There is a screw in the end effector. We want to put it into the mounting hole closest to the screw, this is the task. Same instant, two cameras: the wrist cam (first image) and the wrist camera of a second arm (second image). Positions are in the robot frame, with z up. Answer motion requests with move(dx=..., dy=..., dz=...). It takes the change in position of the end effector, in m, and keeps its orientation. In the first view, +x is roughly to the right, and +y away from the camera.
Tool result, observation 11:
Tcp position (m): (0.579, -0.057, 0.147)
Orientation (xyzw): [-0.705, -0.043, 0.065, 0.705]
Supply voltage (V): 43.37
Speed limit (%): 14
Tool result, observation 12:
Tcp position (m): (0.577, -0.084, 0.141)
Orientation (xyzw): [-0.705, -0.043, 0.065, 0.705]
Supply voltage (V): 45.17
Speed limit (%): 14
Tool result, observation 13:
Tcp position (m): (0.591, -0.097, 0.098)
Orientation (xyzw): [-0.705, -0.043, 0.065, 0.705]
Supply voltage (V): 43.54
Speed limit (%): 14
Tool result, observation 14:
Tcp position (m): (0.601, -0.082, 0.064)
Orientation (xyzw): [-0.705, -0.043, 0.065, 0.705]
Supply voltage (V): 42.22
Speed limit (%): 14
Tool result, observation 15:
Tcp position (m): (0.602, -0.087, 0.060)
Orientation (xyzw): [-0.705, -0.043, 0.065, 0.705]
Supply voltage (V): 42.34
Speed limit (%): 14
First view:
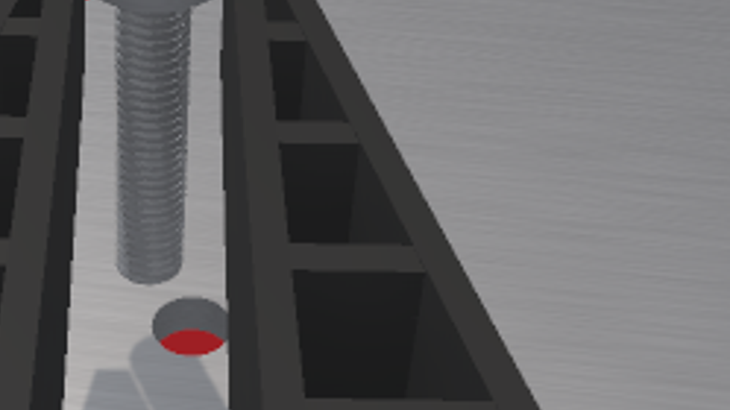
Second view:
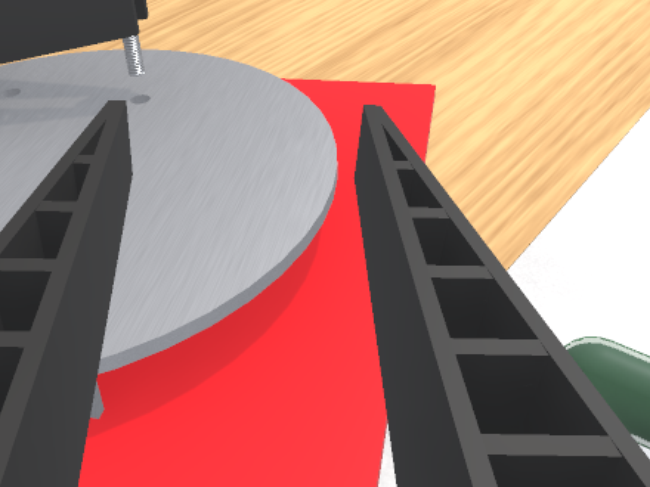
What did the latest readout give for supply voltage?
42.34 V

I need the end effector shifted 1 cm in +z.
move(dx=0.000, dy=0.000, dz=0.010)

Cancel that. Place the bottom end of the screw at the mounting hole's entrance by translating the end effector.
move(dx=0.004, dy=0.001, dz=-0.009)

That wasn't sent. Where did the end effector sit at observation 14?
(0.601, -0.082, 0.064)
